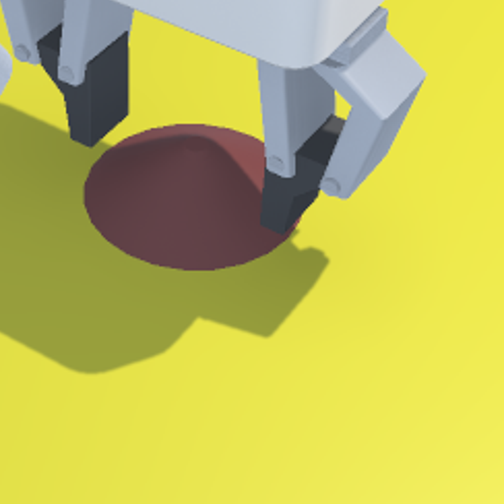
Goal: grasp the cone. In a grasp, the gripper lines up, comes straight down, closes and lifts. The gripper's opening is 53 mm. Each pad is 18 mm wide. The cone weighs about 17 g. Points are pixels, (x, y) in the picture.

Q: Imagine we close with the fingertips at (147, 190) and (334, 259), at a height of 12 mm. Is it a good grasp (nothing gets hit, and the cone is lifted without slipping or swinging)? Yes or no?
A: No
